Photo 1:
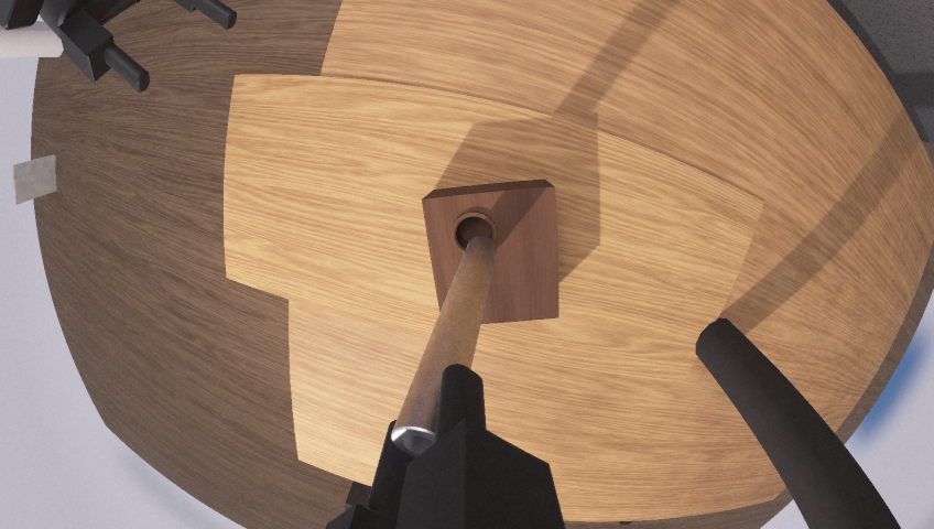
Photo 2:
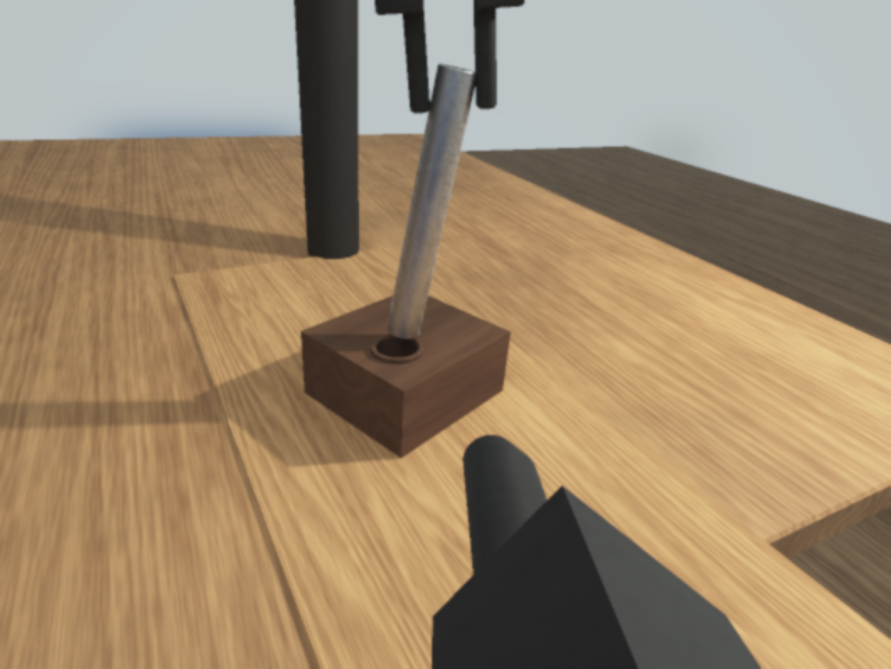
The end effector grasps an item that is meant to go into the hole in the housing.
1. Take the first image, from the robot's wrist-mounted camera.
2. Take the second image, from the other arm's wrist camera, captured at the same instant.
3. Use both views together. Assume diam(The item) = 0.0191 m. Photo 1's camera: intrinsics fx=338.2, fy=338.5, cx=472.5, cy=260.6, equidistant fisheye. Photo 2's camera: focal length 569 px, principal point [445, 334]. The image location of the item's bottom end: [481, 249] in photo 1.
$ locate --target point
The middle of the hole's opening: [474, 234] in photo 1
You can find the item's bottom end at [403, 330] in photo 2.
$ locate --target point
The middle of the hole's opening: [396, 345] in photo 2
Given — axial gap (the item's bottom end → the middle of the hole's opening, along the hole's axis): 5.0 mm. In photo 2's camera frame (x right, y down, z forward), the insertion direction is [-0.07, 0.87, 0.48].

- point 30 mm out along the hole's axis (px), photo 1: [470, 249]
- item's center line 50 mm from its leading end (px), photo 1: [468, 291]
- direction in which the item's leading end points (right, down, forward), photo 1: [0.15, -0.45, 0.88]
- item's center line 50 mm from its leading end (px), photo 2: [420, 249]
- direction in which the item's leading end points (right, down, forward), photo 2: [-0.22, 0.86, 0.46]
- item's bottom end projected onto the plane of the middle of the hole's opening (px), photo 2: [402, 337]
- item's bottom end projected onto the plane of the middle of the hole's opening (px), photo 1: [482, 247]

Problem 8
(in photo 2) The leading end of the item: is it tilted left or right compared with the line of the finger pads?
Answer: left

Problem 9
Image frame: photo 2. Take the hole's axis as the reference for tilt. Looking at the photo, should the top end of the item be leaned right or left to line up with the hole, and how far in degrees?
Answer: Left, 9°

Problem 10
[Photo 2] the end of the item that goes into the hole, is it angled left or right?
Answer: left

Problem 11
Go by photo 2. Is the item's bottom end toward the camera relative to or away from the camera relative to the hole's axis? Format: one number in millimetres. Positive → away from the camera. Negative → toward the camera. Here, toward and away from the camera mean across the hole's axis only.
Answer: 9.3

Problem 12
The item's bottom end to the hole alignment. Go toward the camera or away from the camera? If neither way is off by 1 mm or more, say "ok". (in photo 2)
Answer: toward
